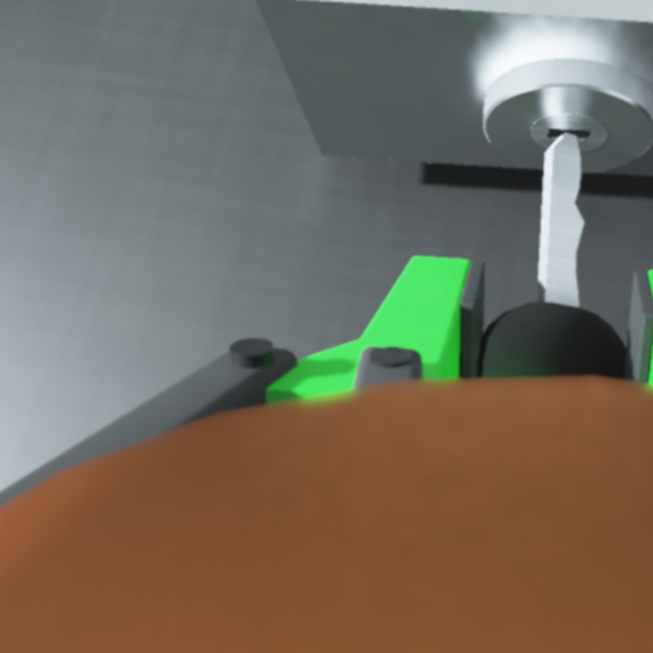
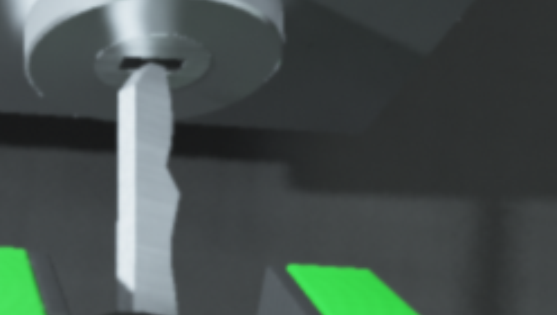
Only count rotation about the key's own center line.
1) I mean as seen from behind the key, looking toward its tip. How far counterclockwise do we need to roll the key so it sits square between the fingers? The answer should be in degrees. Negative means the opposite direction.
28
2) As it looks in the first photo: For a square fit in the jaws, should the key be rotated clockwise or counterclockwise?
counterclockwise
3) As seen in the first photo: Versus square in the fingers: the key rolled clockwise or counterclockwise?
clockwise
